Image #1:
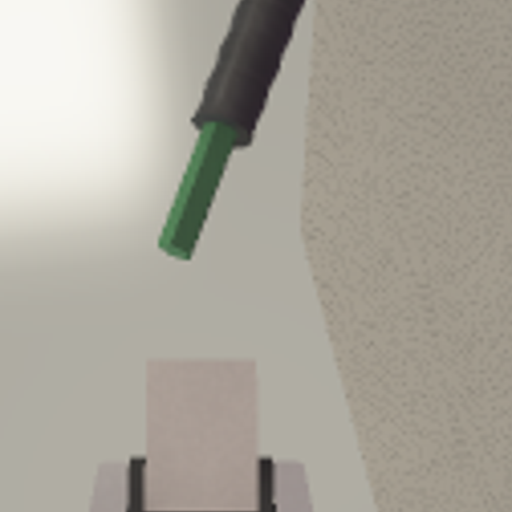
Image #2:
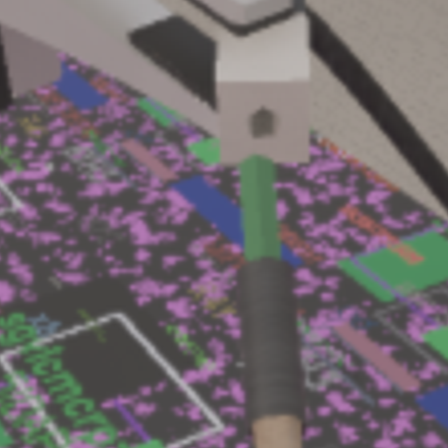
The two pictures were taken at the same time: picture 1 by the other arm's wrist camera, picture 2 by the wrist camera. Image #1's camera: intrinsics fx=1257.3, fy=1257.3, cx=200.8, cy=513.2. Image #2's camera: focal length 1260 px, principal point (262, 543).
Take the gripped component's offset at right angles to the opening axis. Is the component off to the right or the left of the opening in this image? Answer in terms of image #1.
The left
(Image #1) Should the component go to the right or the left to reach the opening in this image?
The right
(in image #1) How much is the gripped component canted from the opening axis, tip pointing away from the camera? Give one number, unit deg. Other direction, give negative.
-3
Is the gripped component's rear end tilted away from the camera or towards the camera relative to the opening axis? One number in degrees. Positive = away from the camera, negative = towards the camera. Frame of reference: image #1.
+3
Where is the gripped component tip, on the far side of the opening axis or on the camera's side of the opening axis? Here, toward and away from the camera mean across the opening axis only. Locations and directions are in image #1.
camera's side
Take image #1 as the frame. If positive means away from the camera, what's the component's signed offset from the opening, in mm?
-0.8 mm
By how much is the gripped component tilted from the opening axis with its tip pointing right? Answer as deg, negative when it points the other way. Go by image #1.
-20
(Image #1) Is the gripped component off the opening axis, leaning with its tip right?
no
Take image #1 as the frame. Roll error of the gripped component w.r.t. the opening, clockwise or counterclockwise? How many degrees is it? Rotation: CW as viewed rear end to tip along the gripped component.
Can't tell exactly from this view: somewhere between 18° clockwise and 12° counterclockwise. A closer look or another angle would help.
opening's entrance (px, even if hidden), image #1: (201, 370)
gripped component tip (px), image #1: (175, 252)
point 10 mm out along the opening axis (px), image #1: (201, 275)
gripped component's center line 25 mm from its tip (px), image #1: (257, 39)
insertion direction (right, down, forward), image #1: [0.00, 1.00, -0.07]
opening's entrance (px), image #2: (264, 123)
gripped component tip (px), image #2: (256, 163)
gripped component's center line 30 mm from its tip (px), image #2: (275, 408)
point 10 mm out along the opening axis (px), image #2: (264, 172)
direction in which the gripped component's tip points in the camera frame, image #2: [-0.07, -0.94, 0.33]
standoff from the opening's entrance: 12.2 mm
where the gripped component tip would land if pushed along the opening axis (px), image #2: (256, 103)
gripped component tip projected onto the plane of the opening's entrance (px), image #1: (175, 368)
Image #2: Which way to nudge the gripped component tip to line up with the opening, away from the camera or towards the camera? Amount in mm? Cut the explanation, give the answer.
away, 2.7 mm
